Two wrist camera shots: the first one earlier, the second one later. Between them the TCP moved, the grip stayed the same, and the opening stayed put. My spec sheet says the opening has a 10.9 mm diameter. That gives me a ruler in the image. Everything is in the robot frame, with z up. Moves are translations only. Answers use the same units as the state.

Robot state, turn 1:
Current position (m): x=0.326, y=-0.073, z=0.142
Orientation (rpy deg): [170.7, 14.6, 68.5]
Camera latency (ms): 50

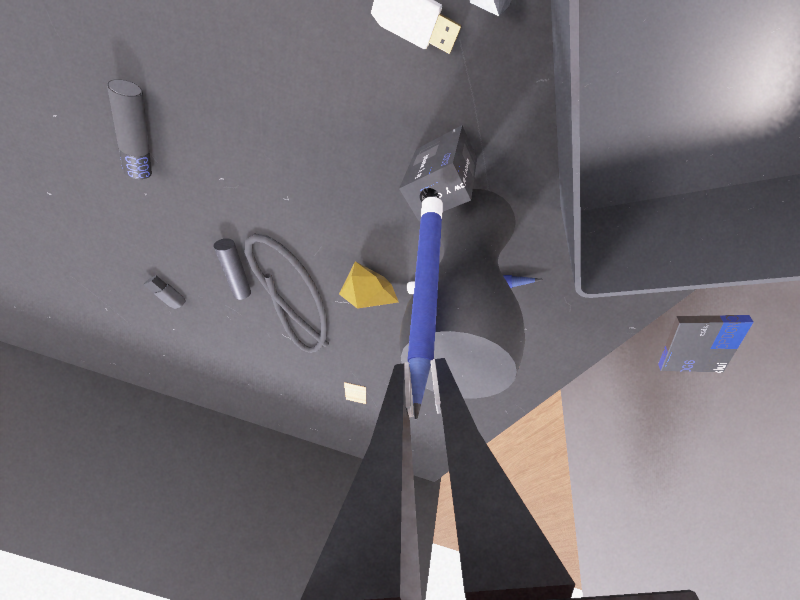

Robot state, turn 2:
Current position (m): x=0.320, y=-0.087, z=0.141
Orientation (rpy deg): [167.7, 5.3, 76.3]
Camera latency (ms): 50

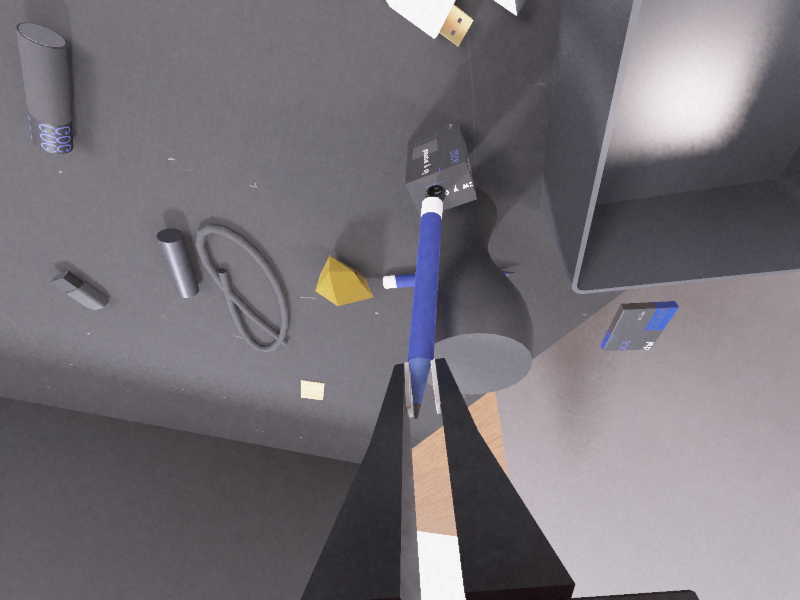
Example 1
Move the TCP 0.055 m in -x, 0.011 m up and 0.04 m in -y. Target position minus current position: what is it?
x=-0.055, y=-0.040, z=0.011

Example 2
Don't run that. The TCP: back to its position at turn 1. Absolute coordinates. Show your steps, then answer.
Now at x=0.320, y=-0.087, z=0.141
Move by x=0.006, y=0.014, z=0.001
x: 0.320 + 0.006 = 0.326
y: -0.087 + 0.014 = -0.073
z: 0.141 + 0.001 = 0.142
Final answer: x=0.326, y=-0.073, z=0.142

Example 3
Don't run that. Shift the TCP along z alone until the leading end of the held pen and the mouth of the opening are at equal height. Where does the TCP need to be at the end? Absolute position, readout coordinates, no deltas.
x=0.320, y=-0.087, z=0.134
